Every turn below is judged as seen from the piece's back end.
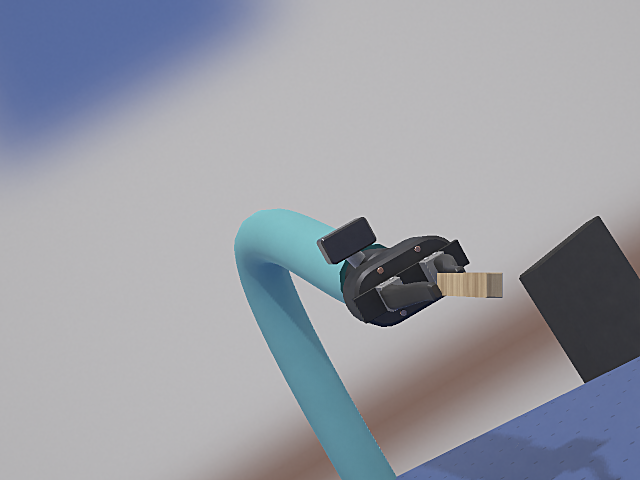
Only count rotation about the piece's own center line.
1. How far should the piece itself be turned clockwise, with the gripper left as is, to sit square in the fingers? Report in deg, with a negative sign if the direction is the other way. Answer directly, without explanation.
30
